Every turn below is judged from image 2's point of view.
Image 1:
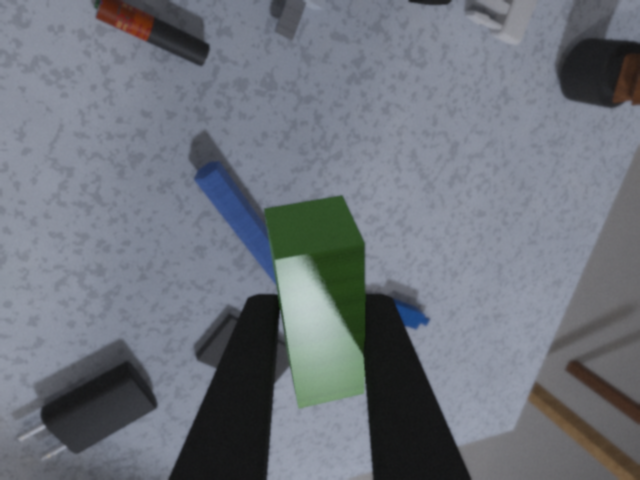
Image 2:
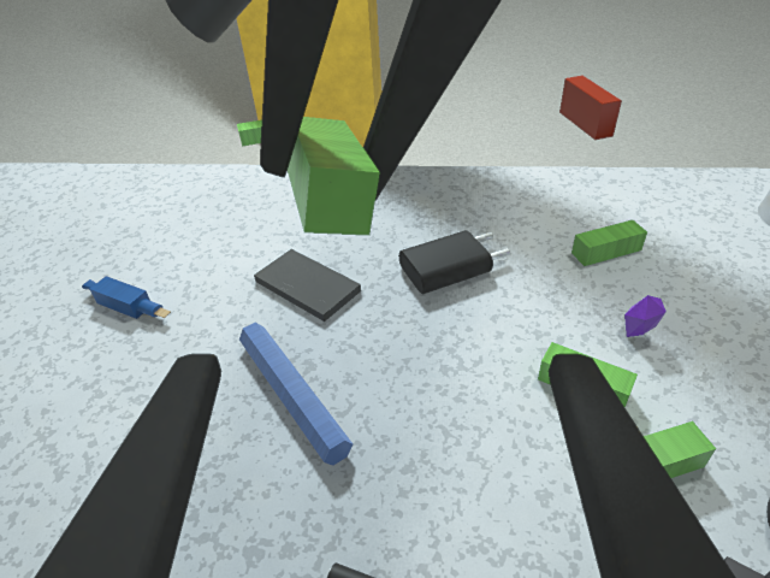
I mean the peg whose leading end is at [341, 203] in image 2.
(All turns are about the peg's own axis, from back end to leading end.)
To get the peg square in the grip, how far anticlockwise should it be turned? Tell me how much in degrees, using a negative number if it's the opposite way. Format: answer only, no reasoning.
-12
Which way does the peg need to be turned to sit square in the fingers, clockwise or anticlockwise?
Clockwise
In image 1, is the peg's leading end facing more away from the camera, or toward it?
Toward
